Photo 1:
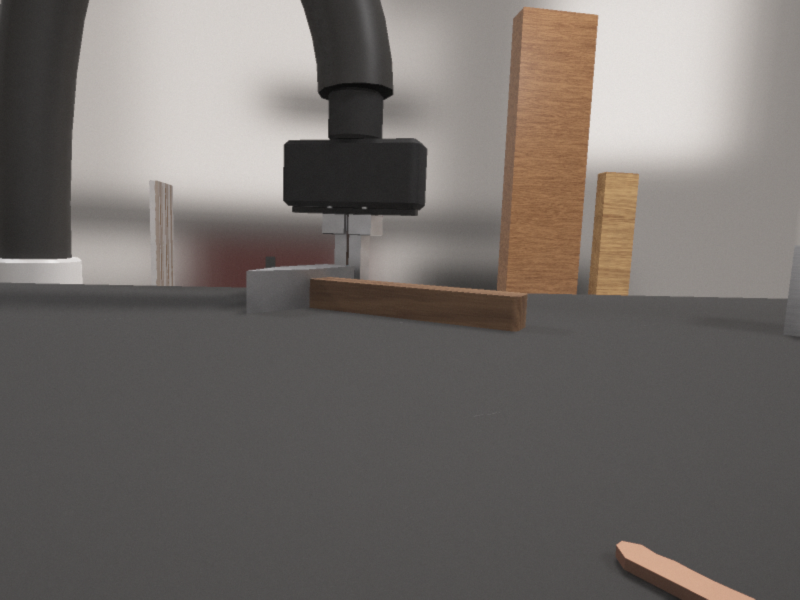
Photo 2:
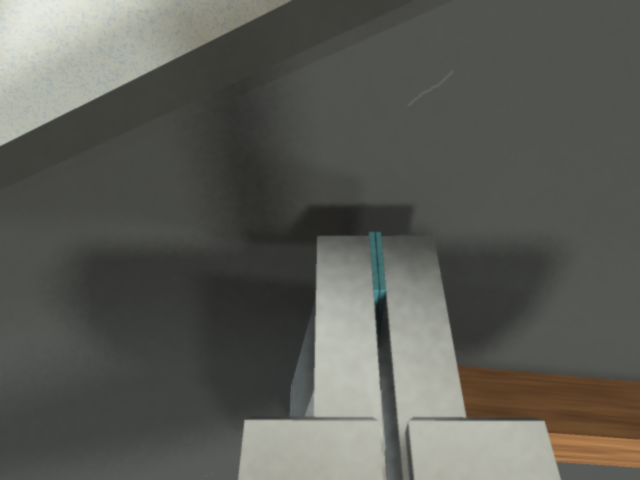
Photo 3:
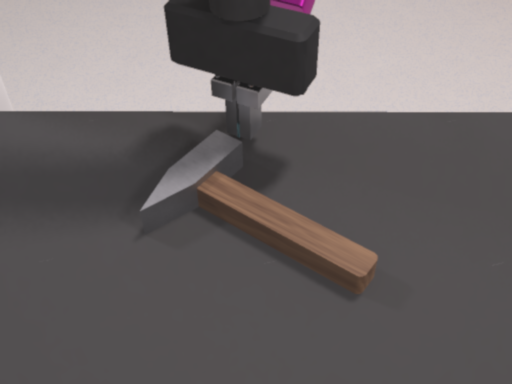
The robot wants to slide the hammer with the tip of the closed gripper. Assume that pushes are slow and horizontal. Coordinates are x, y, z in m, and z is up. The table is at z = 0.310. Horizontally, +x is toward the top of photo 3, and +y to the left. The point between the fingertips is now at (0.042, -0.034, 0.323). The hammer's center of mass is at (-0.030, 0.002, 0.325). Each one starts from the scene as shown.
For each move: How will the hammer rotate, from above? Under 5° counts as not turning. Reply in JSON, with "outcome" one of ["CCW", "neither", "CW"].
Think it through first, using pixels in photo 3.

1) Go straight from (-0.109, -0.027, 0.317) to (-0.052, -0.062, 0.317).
Center of mass: (204, 180)
Path: (233, 254) to (275, 203)
Looking along the push, its line passes 0.066 m right of the center of mass.
Pushing on the right turns it counterclockwise.
Answer: {"outcome": "CCW"}

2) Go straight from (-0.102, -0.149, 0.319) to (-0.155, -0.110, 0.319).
Center of mass: (204, 180)
Path: (382, 245) to (340, 299)
Looking along the push, its line passes 0.164 m left of the center of mass.
Pushing on the left turns it clockwise.
Answer: {"outcome": "CW"}

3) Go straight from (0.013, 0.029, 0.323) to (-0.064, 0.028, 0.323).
Center of mass: (204, 180)
Path: (178, 150) to (171, 209)
Looking along the push, its line passes 0.027 m right of the center of mass.
Pushing on the right turns it counterclockwise.
Answer: {"outcome": "CCW"}

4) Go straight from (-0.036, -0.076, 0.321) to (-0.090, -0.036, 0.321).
Center of mass: (204, 180)
Path: (290, 187) to (245, 234)
Looking along the push, its line passes 0.066 m left of the center of mass.
Pushing on the left turns it clockwise.
Answer: {"outcome": "CW"}

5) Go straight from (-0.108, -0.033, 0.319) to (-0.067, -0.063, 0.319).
Center of mass: (204, 180)
Path: (240, 251) to (276, 214)
Looking along the push, its line passes 0.074 m right of the center of mass.
Pushing on the right turns it counterclockwise.
Answer: {"outcome": "CCW"}
